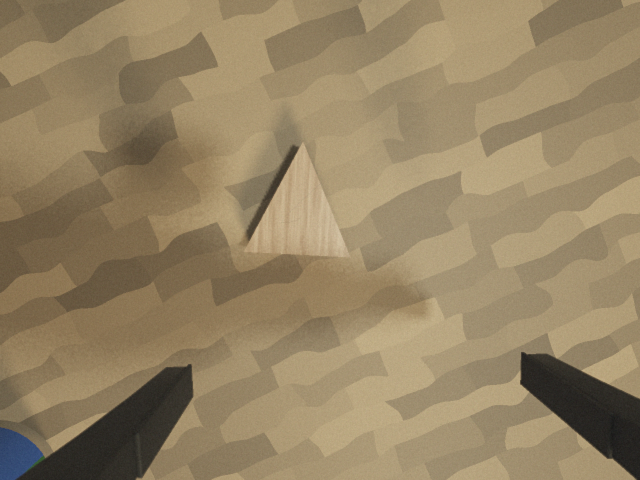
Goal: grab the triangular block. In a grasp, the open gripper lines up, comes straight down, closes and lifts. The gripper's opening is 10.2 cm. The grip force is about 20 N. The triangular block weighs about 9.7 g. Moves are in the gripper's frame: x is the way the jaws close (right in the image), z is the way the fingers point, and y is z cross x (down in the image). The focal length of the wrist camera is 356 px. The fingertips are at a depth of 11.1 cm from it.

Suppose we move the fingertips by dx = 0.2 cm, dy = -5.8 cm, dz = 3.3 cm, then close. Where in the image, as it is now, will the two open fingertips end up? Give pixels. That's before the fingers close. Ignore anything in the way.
[219, 194] and [480, 187]

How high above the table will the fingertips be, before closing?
2.3 cm

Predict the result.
The fingers miss it, and close on air.

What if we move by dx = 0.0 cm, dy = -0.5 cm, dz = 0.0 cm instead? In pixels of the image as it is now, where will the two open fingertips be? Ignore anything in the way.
[191, 364] and [520, 352]
